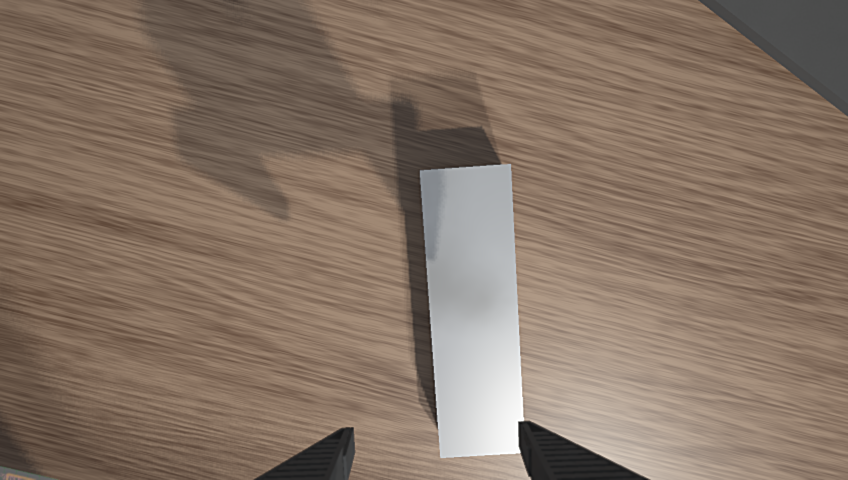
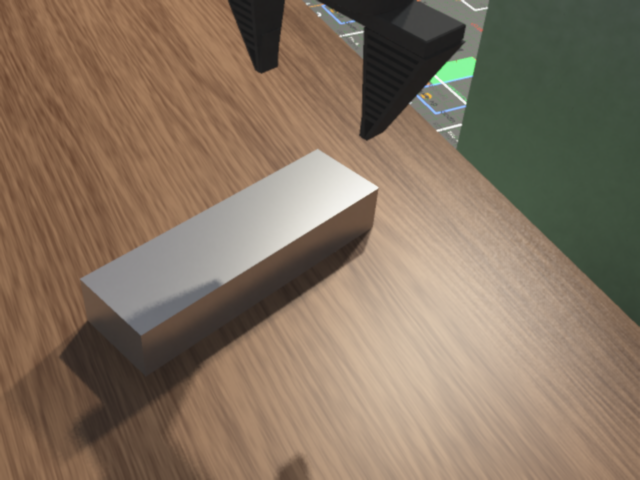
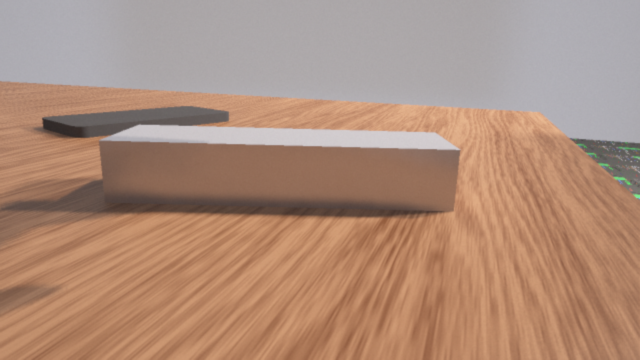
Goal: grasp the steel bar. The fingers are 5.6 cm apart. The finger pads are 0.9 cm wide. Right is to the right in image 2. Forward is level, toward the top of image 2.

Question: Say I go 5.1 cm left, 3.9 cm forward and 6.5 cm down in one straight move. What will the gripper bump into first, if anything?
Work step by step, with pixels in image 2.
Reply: Path of the gripper's tip: (316, 99) to (203, 164)
Height above the table: 9.7 cm to 3.1 cm
Nothing is in the way.
Answer: Nothing
